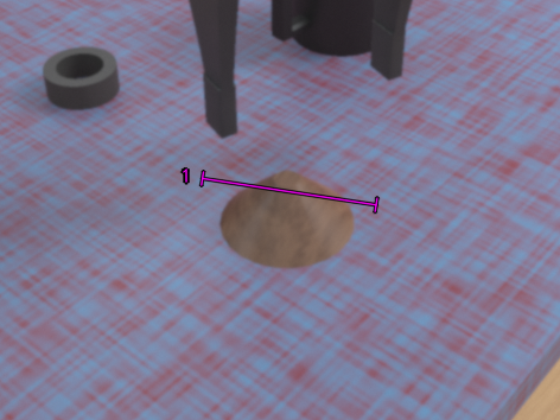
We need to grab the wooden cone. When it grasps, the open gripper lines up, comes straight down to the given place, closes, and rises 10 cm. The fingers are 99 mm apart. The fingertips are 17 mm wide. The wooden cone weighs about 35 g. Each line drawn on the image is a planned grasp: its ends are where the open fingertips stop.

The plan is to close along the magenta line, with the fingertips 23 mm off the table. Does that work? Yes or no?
No
